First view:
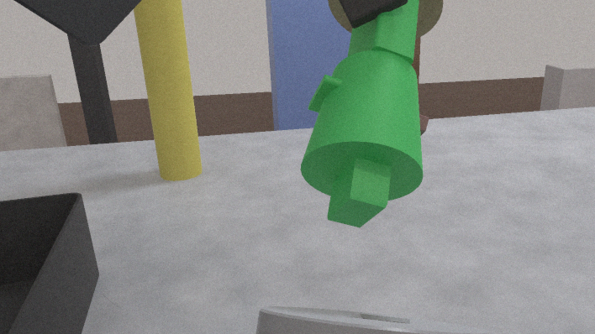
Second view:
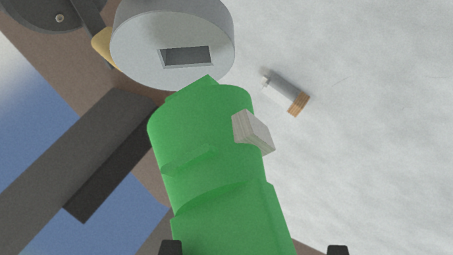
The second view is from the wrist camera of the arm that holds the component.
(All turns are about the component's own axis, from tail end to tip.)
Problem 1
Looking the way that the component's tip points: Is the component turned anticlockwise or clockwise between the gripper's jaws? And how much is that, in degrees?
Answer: Anticlockwise, 27 degrees
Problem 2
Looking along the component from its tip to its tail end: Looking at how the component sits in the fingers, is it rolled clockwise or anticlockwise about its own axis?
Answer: Clockwise
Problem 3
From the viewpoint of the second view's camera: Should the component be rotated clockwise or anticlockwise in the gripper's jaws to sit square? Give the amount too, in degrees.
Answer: Clockwise, 27 degrees
